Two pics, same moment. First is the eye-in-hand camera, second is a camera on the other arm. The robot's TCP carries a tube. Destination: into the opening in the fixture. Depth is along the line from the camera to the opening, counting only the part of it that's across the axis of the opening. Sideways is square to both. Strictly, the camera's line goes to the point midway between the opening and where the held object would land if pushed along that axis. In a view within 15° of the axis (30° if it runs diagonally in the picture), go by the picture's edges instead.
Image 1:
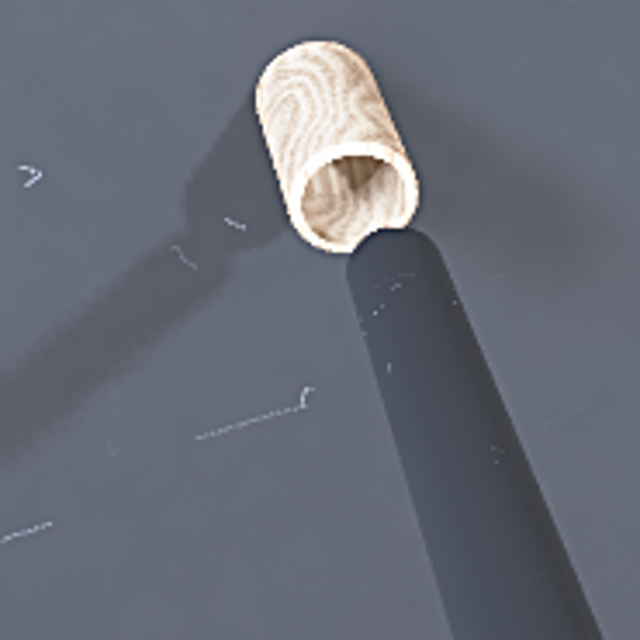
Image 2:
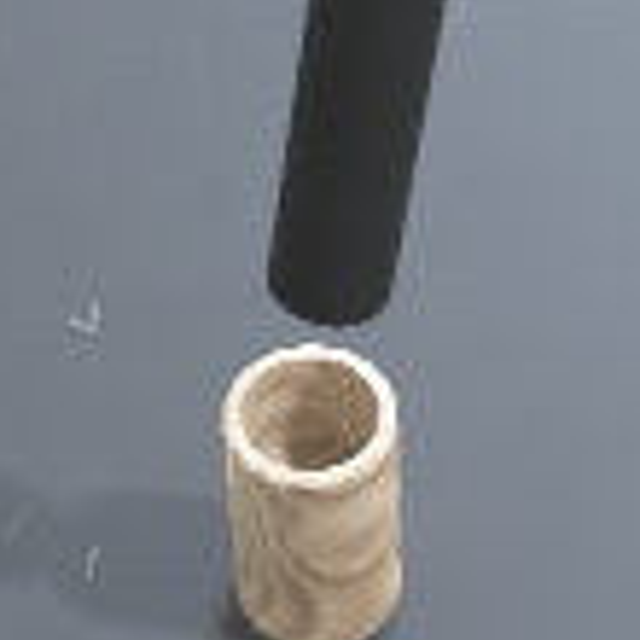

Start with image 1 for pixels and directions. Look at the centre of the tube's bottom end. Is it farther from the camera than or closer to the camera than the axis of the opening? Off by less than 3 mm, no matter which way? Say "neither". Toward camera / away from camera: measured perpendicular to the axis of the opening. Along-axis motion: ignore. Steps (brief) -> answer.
Image 1: tip at x=394, y=271, opening at x=353, y=200
Image 2: tip at x=329, y=282, opening at x=309, y=413
Let g be the gap along the axis, d the offset away from image 1's camera, and s the offset to the right in image 1
s ≈ 1.3 mm
In image 1 it looks 7.7 mm out along the axis: 0.54 g + 0.84 d = 7.7
In image 2 it looks 9.5 mm out along the axis: 0.59 g - 0.5 d - 0.63 s = 9.5
Solving: g = 16.4 mm, d = -1.3 mm
Answer: neither
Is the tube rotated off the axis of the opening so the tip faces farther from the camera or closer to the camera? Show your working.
If it were straight, the tube would be seen about 35° from end-on
It's seen about 23° from end-on
Its rear end leans 35 - 23 = 12° closer to the camera, so its tip points farther from the camera
Answer: farther
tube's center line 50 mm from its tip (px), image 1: x=486, y=527
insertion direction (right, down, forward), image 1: [-0.02, -0.45, 0.89]
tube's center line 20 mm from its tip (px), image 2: x=364, y=74
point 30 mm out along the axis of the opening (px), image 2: x=296, y=161
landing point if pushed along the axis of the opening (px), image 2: x=335, y=414
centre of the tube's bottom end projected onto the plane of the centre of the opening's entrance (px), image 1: x=362, y=184
